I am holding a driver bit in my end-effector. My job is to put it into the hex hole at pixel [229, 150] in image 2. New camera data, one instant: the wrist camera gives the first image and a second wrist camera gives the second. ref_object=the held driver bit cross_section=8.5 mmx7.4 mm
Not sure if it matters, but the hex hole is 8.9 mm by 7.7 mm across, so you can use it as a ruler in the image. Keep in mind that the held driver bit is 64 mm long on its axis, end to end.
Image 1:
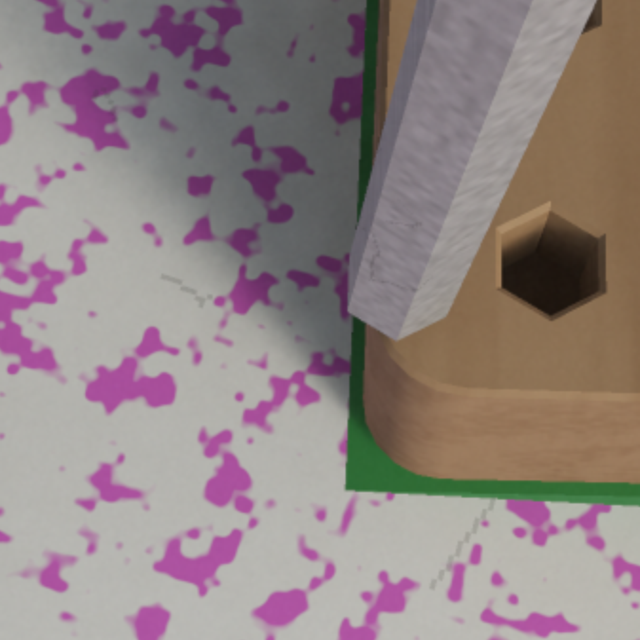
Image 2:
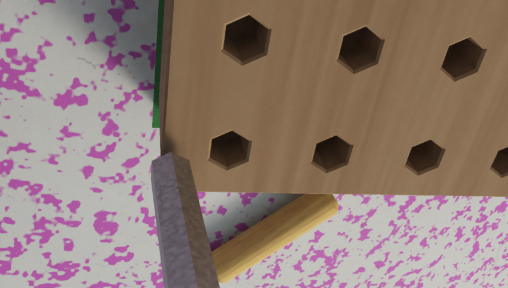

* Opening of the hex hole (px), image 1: (551, 260)
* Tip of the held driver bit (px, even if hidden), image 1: (396, 289)
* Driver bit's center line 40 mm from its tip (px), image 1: (487, 41)
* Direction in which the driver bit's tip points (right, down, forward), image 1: [-0.23, 0.35, 0.91]
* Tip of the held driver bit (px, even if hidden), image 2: (169, 168)
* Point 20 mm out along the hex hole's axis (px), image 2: (244, 213)
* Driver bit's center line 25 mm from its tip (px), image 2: (185, 257)
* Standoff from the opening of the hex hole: 2 mm
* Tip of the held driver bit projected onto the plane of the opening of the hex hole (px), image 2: (169, 163)
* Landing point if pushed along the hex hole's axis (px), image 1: (395, 296)

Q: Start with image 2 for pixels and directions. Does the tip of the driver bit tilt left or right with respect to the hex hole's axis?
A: Left

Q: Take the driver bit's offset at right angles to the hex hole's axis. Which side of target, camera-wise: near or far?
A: Far.

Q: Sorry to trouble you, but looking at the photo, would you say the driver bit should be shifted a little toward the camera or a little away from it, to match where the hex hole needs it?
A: toward

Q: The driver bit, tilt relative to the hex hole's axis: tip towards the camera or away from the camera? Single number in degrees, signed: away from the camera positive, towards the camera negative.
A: -1

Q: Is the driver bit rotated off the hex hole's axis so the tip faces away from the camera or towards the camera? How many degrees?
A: Towards, 1°

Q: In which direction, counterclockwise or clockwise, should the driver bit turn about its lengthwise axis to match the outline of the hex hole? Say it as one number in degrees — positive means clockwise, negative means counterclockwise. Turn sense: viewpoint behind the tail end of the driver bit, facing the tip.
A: 0
